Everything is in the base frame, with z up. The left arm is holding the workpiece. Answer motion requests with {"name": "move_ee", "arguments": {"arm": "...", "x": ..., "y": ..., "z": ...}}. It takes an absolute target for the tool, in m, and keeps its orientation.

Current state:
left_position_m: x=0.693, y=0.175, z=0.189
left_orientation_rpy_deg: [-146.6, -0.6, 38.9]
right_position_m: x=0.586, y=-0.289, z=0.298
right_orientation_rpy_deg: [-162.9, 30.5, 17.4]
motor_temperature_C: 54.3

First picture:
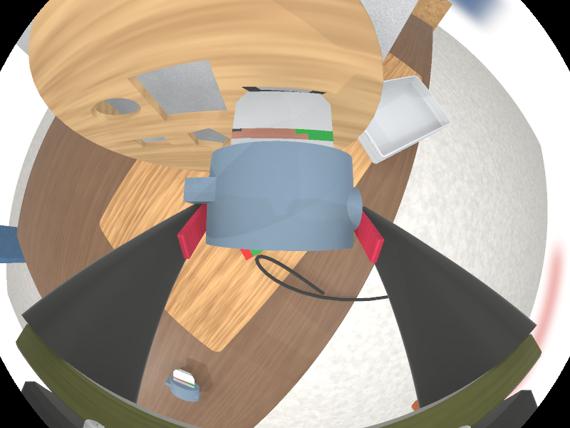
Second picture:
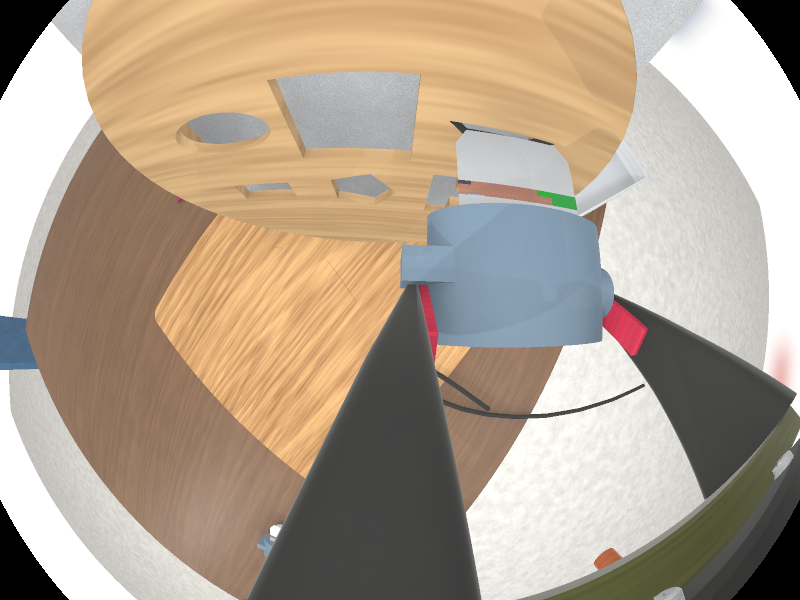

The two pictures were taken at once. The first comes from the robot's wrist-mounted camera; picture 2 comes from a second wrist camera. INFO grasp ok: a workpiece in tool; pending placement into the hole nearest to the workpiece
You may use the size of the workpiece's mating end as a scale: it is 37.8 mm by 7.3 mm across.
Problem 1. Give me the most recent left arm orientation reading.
[-146.6, -0.6, 38.9]
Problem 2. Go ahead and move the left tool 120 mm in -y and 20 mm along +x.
{"name": "move_ee", "arguments": {"arm": "left", "x": 0.713, "y": 0.055, "z": 0.189}}
